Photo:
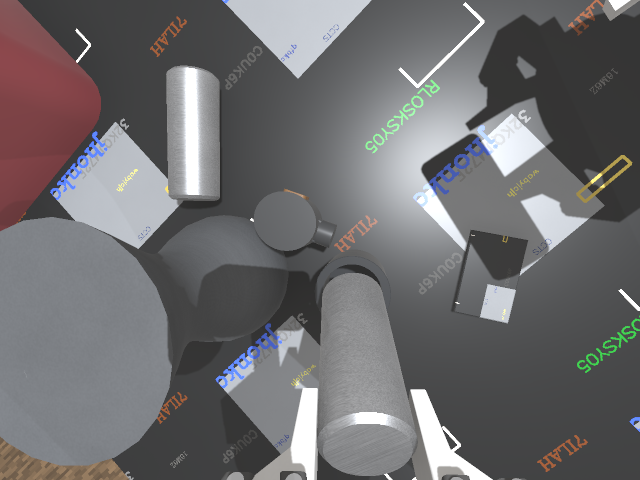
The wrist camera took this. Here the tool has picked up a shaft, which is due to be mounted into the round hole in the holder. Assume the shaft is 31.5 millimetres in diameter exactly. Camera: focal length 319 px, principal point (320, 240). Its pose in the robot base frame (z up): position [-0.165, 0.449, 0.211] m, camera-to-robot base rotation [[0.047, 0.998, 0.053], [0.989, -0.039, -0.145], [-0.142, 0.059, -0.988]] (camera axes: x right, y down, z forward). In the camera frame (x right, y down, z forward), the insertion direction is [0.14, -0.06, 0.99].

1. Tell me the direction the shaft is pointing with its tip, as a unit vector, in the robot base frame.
[-0.40, -0.08, -0.91]

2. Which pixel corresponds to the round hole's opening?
(352, 293)

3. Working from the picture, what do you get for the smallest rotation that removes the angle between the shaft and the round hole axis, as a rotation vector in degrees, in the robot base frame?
[5, -24, 0]

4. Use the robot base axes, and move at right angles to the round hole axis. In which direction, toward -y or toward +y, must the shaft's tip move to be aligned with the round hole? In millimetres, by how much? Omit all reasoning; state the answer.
0.2 mm -y

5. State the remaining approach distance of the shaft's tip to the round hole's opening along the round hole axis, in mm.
Hard to tell when looking along the axis: probably 0 to 8 mm. A side view would settle it.

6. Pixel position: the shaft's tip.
(352, 295)

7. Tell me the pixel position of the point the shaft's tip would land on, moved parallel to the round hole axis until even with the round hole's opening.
(352, 293)

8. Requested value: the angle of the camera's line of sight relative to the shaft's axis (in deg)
37

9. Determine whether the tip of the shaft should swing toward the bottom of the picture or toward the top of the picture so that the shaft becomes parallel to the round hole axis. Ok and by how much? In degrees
24 deg down

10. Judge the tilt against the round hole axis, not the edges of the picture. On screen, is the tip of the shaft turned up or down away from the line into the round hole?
up

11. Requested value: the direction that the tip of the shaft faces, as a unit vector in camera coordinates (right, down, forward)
[0.03, -0.45, 0.89]

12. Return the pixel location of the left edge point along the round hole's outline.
(322, 292)

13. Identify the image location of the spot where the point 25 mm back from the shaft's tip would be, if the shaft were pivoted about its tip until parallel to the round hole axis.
(349, 308)

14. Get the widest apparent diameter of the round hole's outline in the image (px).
60

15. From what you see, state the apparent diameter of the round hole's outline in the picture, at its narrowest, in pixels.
58

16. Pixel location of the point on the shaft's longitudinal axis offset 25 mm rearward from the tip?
(355, 329)

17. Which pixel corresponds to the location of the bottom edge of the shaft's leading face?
(351, 316)
